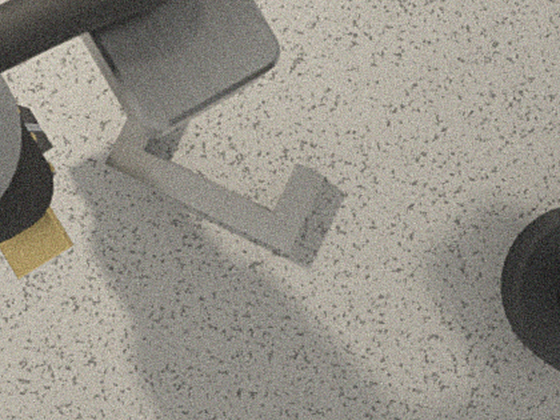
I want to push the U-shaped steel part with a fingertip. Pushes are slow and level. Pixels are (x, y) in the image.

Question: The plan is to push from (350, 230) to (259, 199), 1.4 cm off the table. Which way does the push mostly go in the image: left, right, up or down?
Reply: left

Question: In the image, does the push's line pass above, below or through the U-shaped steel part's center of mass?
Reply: Through it

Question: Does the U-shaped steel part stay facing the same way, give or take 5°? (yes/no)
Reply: yes
